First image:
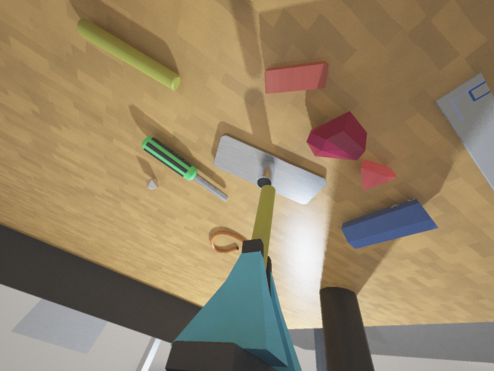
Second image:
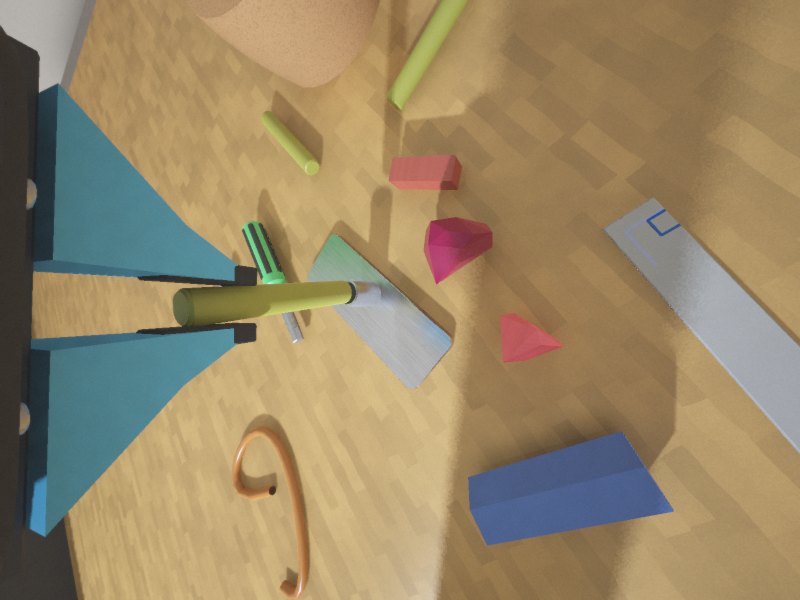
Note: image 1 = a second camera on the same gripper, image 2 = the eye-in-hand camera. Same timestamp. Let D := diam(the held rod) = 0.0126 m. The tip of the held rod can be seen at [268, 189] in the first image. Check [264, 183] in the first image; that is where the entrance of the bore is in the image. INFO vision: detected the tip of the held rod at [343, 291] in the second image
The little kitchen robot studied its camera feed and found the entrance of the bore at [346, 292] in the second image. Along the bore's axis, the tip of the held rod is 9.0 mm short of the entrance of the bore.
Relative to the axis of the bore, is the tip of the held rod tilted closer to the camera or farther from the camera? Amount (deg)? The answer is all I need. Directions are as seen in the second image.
2 degrees closer

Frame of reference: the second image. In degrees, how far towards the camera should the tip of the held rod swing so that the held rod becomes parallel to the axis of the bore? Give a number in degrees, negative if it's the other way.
-2

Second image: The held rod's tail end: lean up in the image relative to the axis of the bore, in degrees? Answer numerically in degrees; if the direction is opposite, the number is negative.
-6

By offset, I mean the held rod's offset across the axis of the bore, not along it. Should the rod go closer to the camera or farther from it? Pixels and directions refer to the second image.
Farther

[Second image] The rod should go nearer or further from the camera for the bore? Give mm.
Further, 5.2 mm.
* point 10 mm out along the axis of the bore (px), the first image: [262, 190]
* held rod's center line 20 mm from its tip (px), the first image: [265, 207]
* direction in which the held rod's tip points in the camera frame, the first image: [0.21, -0.72, 0.66]
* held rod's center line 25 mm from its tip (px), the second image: [308, 295]
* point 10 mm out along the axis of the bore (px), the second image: [335, 292]
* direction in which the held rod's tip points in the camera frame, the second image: [0.49, -0.08, 0.87]
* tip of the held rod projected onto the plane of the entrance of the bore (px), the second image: [353, 292]
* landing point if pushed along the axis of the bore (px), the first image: [269, 182]

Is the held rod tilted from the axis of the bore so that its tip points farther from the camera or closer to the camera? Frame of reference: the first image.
closer

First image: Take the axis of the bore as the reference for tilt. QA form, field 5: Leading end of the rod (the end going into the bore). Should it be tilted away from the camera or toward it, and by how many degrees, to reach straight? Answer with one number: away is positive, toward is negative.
6°
